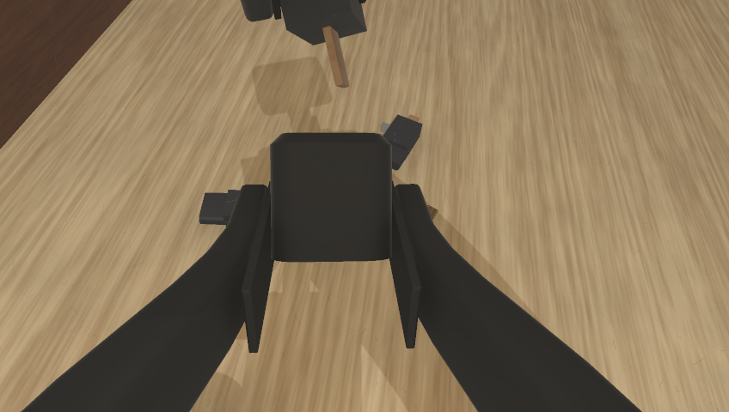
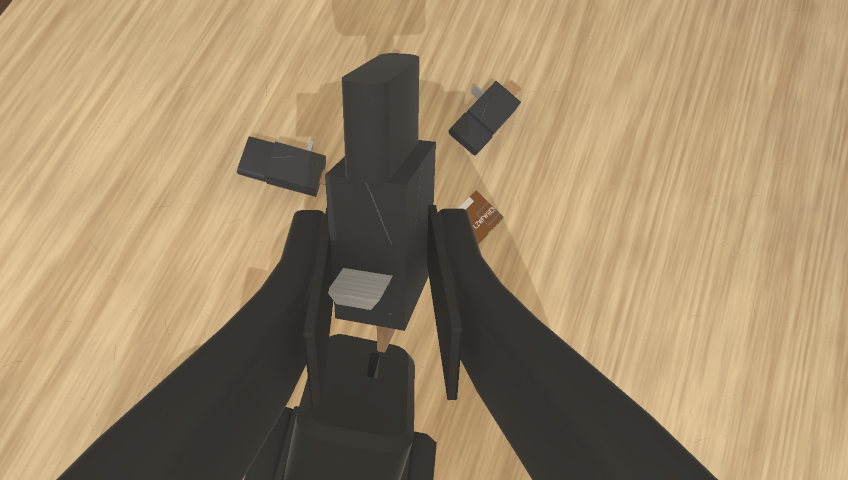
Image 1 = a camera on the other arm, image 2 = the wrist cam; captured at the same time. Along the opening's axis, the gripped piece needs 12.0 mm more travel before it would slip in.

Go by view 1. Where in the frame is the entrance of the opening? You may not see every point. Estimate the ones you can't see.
(339, 142)

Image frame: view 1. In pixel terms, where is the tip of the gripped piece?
(342, 86)

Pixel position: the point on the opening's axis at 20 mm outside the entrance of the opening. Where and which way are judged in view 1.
(338, 57)

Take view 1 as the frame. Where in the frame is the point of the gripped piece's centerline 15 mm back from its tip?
(327, 17)

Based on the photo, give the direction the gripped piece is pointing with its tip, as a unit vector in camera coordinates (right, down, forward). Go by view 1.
[0.22, 0.96, 0.16]

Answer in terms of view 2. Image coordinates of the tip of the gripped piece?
(387, 339)

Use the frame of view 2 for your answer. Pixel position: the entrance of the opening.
(373, 364)

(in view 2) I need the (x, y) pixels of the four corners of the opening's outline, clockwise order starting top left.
(370, 352), (379, 354), (377, 378), (366, 376)

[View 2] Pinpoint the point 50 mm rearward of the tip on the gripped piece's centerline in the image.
(384, 107)

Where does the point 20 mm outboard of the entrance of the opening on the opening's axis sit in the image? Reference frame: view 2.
(393, 292)

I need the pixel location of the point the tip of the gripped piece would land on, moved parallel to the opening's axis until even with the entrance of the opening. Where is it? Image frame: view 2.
(375, 383)

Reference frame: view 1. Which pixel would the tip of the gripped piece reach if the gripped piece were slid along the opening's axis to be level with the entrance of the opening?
(343, 140)

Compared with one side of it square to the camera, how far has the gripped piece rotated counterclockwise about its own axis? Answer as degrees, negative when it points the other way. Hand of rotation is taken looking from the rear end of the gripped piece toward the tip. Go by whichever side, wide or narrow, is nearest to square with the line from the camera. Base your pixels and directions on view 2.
-18

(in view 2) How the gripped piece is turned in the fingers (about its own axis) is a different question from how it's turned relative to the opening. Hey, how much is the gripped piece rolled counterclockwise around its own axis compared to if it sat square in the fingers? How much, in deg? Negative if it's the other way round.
-18

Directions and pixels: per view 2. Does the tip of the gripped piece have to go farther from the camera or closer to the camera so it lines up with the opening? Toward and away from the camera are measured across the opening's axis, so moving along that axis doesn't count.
Farther

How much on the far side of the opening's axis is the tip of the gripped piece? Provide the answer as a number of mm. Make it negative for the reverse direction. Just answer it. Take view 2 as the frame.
-6.3

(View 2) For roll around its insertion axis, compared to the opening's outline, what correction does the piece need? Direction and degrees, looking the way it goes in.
Counterclockwise 14°

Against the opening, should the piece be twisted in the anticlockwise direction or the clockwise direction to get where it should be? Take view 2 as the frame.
anticlockwise

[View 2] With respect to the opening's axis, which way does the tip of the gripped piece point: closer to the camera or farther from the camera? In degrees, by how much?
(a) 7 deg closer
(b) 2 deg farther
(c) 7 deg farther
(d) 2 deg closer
c

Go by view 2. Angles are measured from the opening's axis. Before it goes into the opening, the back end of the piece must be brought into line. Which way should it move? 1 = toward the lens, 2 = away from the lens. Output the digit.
2
